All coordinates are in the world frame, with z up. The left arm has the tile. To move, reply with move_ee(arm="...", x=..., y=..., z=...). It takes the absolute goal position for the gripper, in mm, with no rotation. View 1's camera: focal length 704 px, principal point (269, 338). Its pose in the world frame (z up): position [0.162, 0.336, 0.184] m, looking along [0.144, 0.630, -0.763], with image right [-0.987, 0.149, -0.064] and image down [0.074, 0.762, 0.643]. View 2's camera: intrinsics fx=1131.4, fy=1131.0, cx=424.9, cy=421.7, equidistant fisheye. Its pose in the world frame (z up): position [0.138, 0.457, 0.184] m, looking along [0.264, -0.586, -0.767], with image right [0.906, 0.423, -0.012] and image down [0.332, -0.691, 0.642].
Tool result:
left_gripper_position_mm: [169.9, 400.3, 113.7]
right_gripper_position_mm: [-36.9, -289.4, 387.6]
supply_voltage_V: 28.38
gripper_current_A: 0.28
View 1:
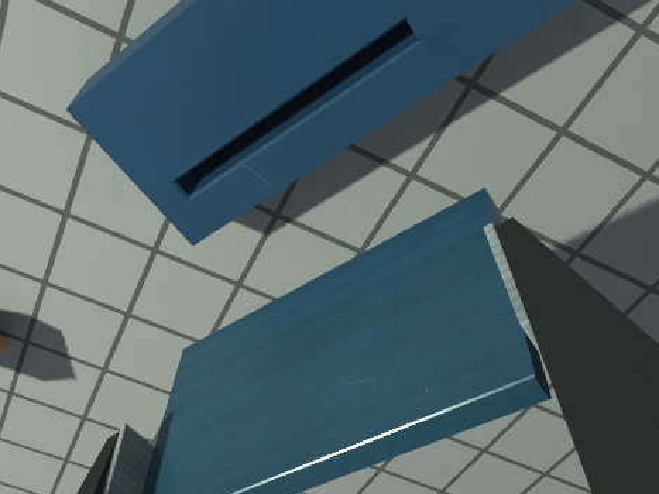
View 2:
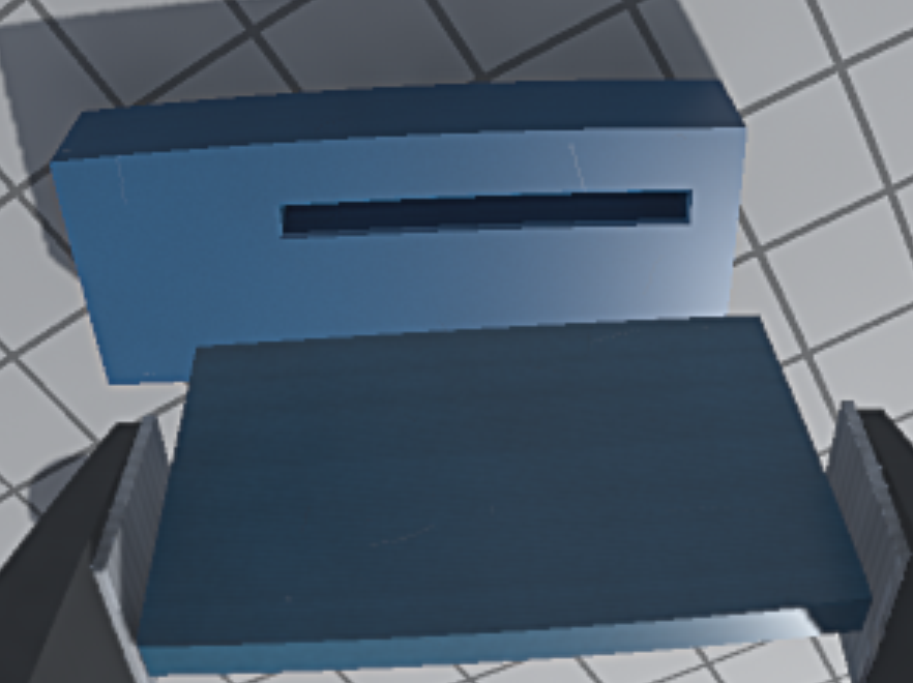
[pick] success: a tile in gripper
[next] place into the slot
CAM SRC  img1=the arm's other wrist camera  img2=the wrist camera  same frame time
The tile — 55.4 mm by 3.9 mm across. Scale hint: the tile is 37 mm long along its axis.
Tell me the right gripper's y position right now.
-289.4
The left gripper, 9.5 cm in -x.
move_ee(arm="left", x=74.9, y=400.3, z=113.7)
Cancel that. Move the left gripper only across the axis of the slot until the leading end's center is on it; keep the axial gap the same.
move_ee(arm="left", x=176.4, y=391.4, z=113.7)
